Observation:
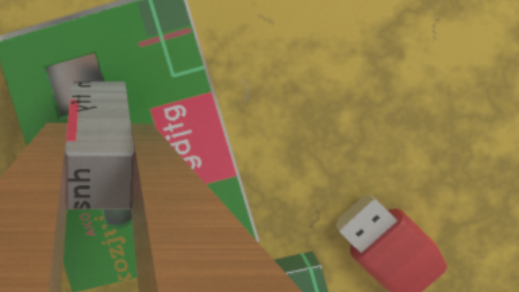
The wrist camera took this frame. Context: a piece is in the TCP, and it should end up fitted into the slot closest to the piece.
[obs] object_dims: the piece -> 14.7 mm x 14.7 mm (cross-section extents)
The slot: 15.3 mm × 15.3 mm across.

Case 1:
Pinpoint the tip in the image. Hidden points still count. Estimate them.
[98, 104]
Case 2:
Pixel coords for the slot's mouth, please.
[76, 86]
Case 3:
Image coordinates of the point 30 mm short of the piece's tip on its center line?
[99, 175]
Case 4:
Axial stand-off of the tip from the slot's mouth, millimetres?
2 mm
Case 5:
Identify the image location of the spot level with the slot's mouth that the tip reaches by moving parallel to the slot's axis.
[98, 102]
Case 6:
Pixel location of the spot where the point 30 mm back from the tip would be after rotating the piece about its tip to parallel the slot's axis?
[87, 148]
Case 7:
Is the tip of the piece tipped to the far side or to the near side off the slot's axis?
near side
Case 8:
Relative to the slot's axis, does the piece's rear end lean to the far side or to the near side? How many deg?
far side, 10 deg
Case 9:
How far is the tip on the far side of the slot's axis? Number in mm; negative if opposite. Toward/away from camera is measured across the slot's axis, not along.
+2
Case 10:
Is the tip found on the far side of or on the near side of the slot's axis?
far side
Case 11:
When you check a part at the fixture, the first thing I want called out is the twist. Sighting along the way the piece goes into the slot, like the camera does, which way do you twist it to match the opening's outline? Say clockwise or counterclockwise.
counterclockwise
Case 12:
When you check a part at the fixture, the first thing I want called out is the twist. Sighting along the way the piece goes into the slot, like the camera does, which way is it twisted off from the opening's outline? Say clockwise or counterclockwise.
clockwise
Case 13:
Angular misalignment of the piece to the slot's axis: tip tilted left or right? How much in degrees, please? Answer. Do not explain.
left, 9 deg
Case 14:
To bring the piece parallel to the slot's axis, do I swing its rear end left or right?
left
